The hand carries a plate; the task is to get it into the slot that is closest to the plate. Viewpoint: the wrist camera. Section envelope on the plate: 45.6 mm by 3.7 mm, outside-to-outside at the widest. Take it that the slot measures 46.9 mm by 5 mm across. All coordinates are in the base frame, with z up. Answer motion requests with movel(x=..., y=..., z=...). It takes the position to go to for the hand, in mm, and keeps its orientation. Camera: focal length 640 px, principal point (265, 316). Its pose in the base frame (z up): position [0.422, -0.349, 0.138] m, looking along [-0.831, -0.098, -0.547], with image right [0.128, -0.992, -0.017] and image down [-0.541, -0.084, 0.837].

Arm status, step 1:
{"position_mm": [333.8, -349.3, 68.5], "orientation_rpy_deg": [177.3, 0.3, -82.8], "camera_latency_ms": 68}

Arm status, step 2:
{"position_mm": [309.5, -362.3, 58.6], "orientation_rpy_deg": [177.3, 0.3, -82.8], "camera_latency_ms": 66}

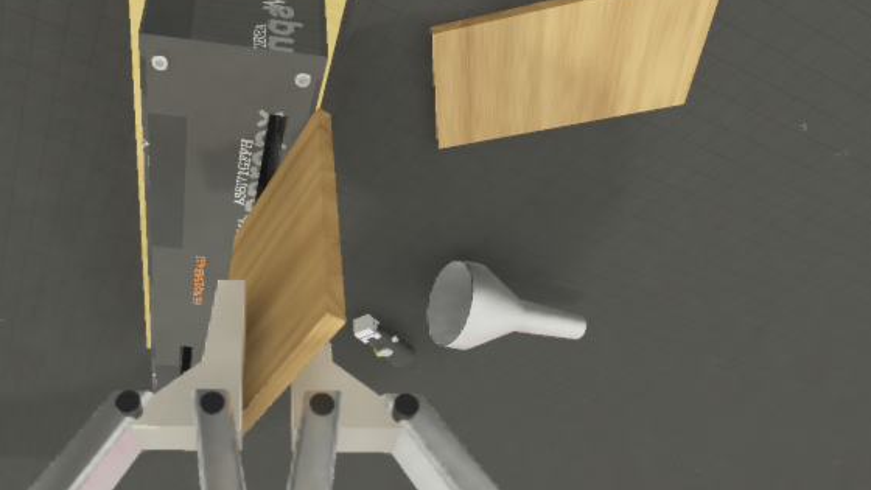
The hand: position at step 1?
[333.8, -349.3, 68.5]
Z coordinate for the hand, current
58.6
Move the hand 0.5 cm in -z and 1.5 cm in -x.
movel(x=294.5, y=-362.3, z=53.6)
